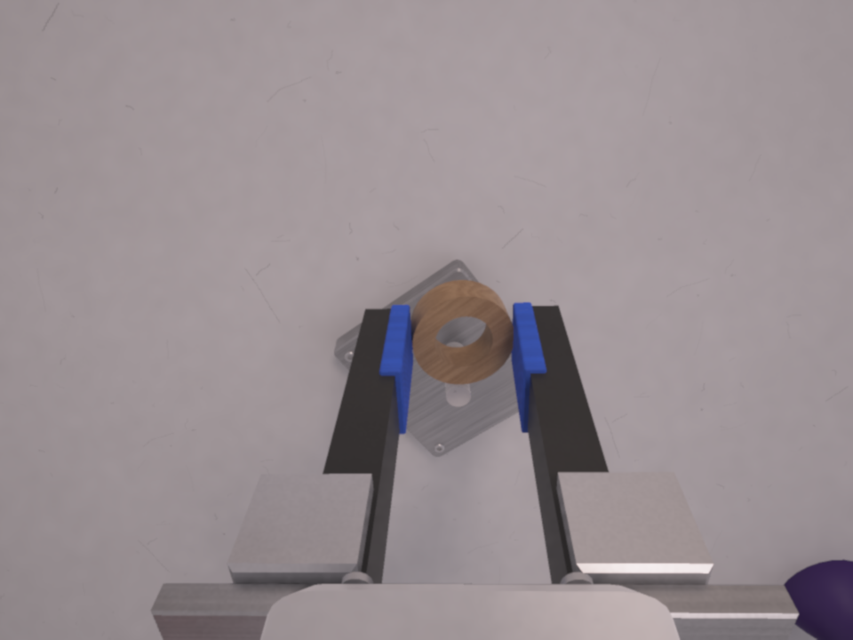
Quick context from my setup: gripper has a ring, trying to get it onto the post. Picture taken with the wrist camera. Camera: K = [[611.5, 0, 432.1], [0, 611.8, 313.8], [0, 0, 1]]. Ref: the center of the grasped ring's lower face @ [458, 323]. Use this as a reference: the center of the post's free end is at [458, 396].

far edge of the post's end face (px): [459, 406]
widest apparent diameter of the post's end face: 25 px
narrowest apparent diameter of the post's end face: 20 px
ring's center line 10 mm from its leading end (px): [463, 340]
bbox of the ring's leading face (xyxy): [410, 279, 506, 364]
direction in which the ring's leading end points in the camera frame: [-0.10, -0.48, 0.87]
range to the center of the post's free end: 21.5 cm
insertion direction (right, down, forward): [-0.03, -0.49, 0.87]
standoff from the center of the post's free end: 4.7 mm
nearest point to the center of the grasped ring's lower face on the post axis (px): [459, 405]
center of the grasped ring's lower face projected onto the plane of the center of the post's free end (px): [457, 316]
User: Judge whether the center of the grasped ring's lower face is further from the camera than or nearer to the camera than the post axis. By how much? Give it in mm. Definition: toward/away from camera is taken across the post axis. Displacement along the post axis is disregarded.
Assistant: nearer, 32.2 mm
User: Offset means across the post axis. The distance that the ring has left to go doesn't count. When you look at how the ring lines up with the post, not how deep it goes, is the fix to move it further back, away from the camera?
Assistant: Yes
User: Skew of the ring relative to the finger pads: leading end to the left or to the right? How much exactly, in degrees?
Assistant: left, 8°
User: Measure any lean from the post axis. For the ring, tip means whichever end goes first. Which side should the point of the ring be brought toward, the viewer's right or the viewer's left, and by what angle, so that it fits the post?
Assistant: The viewer's right, 5°
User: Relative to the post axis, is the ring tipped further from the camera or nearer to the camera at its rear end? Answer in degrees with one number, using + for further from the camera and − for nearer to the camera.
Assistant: 0
